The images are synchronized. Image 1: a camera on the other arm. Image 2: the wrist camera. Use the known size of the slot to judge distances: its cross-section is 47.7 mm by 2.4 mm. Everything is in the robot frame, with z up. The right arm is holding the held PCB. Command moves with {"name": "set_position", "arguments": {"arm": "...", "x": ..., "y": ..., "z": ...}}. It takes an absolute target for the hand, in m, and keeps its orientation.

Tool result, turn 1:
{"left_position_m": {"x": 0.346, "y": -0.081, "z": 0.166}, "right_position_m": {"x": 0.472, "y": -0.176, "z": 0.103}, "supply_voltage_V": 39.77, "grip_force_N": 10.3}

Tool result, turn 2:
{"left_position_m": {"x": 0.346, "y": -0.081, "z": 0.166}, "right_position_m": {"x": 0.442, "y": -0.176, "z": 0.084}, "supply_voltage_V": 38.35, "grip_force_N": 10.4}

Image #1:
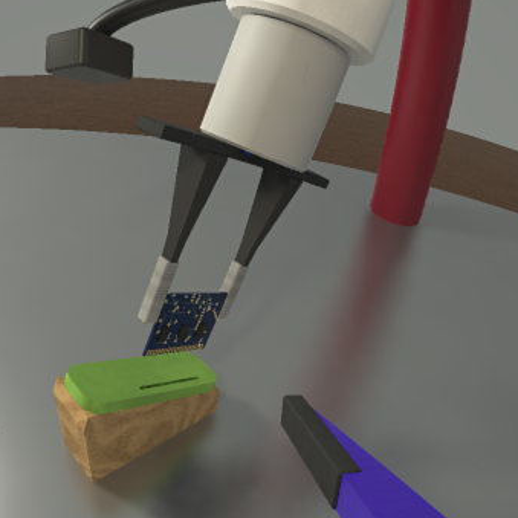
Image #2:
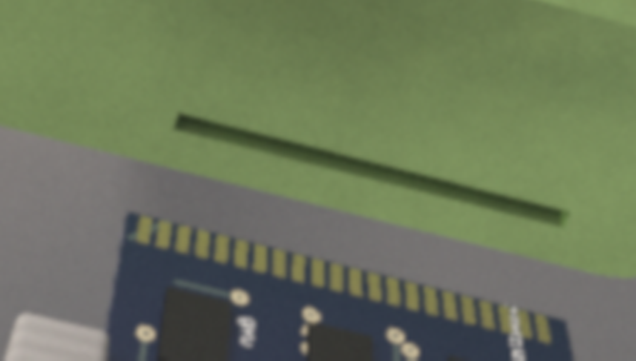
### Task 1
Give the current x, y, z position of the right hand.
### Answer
{"x": 0.442, "y": -0.176, "z": 0.084}

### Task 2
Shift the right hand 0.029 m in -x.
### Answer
{"name": "set_position", "arguments": {"arm": "right", "x": 0.413, "y": -0.176, "z": 0.084}}
